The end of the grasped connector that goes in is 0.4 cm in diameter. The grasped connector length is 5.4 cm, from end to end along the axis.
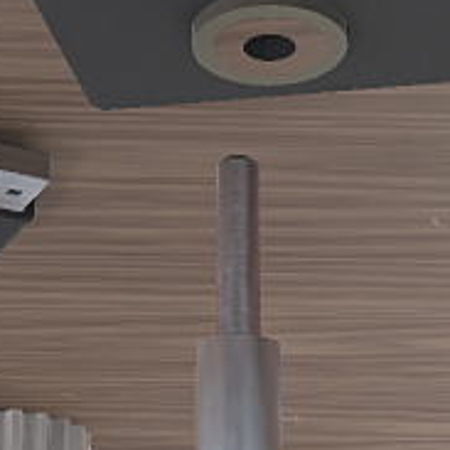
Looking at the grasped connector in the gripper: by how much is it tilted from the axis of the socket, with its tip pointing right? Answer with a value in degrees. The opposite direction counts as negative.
0

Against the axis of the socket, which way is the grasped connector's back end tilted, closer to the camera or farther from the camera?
Farther

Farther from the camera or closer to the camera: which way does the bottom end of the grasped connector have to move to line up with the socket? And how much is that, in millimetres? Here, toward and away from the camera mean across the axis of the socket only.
7 mm closer

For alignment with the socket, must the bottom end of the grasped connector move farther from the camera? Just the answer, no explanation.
No

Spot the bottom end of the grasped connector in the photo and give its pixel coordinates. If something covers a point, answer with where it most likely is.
[238, 160]

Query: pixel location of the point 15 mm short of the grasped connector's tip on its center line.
[238, 314]

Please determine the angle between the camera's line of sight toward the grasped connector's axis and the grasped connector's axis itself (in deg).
66

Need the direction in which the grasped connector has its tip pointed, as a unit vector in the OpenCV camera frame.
[0.00, -0.97, 0.23]

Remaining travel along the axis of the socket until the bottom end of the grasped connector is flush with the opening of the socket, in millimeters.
8 mm

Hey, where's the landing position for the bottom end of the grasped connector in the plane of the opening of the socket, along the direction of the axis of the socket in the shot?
[238, 86]

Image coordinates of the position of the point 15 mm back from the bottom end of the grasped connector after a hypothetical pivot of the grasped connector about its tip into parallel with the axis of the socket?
[238, 312]

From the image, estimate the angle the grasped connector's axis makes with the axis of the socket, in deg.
2
